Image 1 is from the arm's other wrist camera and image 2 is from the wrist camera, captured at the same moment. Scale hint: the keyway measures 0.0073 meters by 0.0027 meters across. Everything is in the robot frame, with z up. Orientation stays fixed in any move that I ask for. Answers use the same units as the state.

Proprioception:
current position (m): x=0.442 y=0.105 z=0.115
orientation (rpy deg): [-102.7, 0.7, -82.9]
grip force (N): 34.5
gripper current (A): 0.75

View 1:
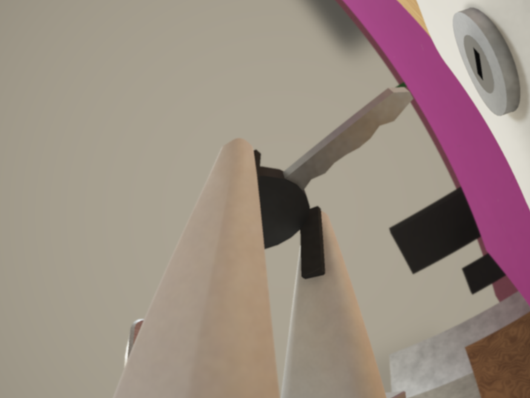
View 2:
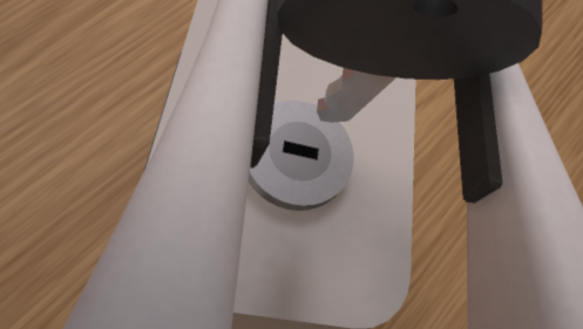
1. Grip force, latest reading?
34.5 N
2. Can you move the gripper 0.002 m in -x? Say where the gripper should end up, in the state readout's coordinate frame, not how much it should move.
x=0.440 y=0.105 z=0.115
